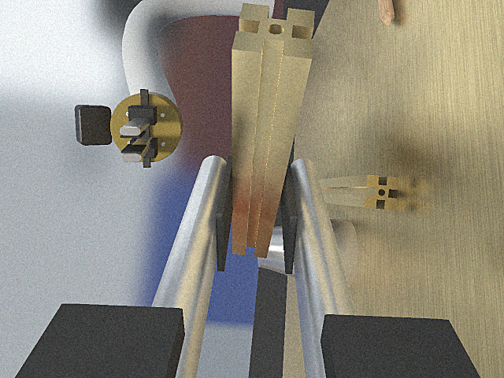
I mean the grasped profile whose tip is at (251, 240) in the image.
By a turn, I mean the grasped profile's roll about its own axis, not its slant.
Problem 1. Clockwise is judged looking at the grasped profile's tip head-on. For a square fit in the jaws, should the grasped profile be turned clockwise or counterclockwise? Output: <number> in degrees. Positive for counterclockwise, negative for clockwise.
-5
